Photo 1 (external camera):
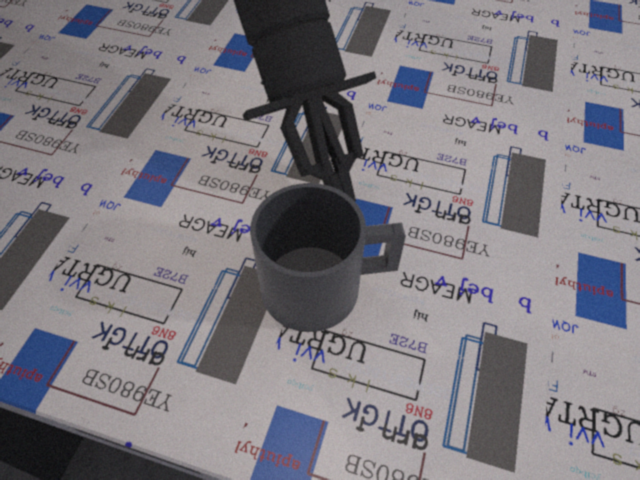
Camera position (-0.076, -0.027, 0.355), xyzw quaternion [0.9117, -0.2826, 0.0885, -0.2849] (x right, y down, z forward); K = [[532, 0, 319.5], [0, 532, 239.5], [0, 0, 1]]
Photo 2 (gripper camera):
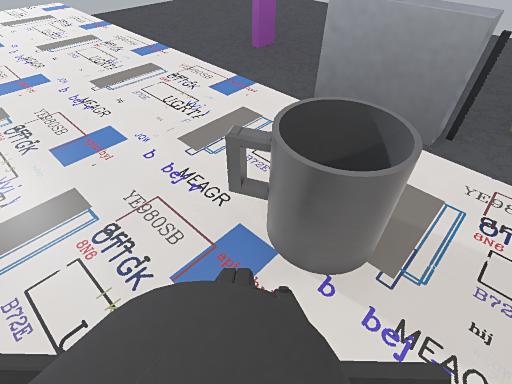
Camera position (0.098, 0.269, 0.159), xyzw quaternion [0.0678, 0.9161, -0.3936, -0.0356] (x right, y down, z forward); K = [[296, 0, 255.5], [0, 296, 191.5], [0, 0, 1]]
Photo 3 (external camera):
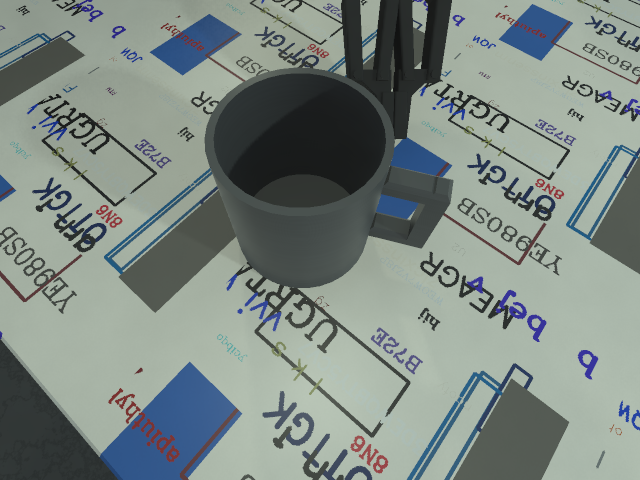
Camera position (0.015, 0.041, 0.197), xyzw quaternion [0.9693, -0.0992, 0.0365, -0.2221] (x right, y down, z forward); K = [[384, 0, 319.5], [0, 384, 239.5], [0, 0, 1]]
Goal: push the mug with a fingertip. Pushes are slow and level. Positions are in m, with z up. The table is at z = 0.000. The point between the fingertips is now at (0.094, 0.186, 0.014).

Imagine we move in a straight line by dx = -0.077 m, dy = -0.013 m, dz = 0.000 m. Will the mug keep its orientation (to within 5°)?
No
